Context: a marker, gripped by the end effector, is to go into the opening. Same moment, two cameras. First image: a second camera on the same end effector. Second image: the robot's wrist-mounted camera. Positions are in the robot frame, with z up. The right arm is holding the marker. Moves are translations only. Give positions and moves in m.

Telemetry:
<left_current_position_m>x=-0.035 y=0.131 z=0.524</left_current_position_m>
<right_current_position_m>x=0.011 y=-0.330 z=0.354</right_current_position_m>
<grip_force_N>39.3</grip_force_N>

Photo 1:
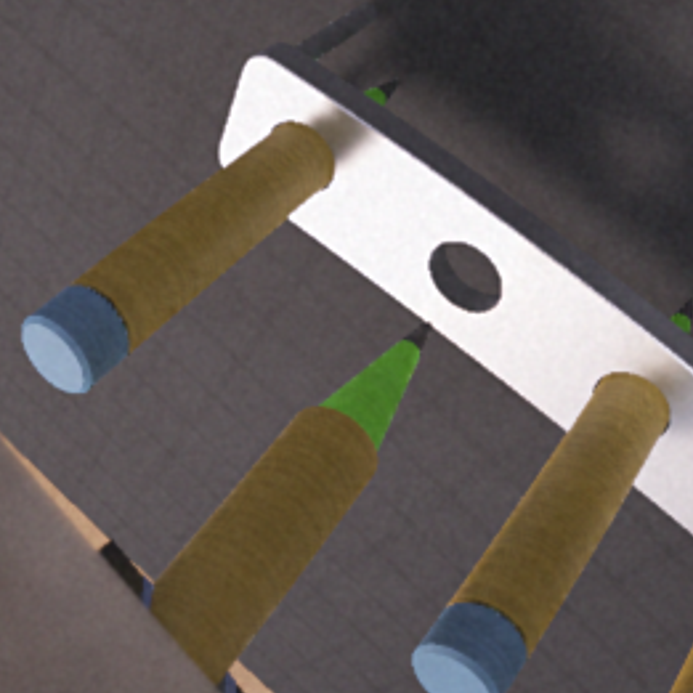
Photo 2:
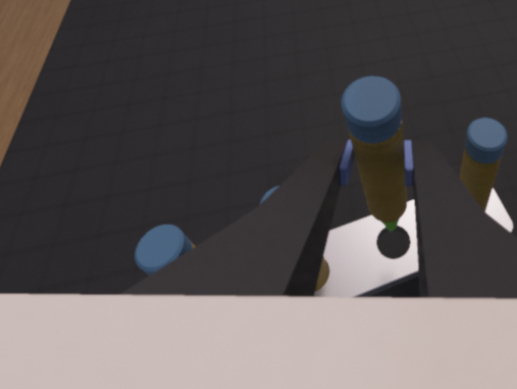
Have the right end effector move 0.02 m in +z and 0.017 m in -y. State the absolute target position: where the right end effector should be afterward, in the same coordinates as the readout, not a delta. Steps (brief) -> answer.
Now at x=0.011 y=-0.330 z=0.354
Move by x=0.000 y=-0.017 z=0.020
x: 0.011 + 0.000 = 0.011
y: -0.330 - 0.017 = -0.347
z: 0.354 + 0.020 = 0.374
Answer: x=0.011 y=-0.347 z=0.374
